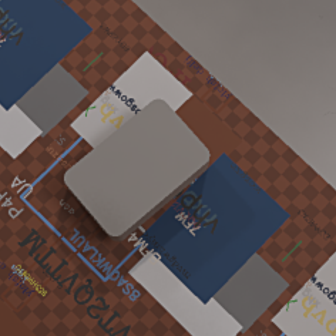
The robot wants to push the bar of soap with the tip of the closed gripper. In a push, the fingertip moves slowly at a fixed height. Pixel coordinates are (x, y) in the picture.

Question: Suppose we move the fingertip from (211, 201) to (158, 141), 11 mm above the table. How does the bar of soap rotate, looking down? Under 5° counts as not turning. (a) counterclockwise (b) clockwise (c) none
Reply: a
